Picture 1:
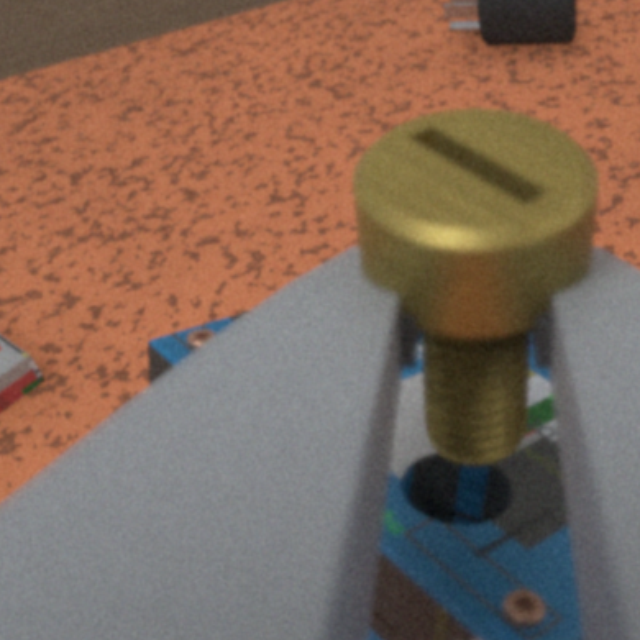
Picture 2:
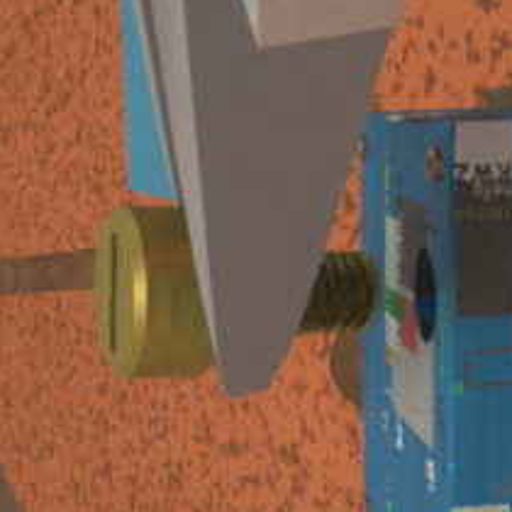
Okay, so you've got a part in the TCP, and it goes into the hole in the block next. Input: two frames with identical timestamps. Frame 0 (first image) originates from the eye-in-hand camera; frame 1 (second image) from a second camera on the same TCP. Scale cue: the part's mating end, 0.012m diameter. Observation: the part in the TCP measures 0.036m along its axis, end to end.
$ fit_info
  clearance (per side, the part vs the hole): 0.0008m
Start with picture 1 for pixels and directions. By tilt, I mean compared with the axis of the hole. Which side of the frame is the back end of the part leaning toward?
Left
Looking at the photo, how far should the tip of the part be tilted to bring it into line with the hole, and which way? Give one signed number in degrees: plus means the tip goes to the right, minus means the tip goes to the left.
-6°
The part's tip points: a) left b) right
b
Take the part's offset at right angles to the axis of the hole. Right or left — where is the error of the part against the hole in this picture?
Right
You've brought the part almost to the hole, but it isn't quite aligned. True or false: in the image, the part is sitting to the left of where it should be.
False
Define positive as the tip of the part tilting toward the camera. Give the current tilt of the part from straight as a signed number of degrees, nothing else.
-14
